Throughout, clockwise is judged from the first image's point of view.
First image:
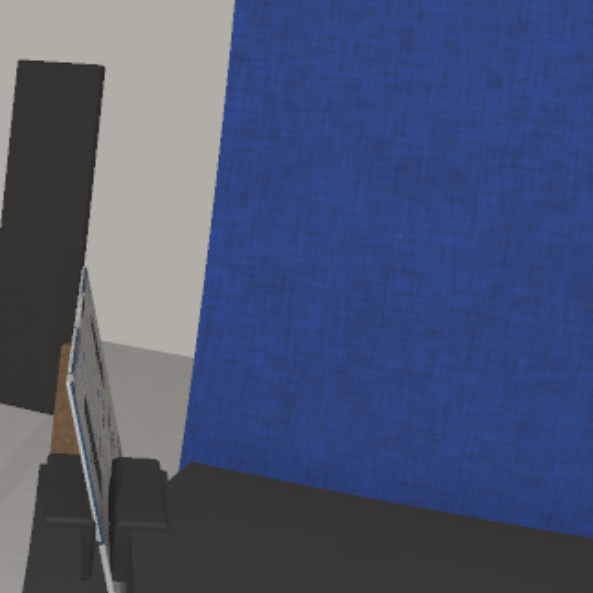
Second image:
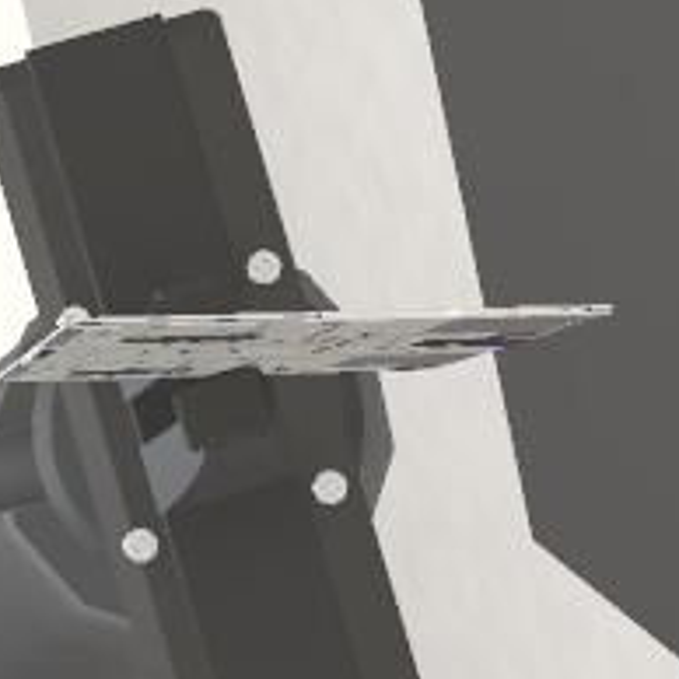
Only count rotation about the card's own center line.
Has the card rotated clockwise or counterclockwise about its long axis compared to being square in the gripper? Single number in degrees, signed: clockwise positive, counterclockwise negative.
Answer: -15
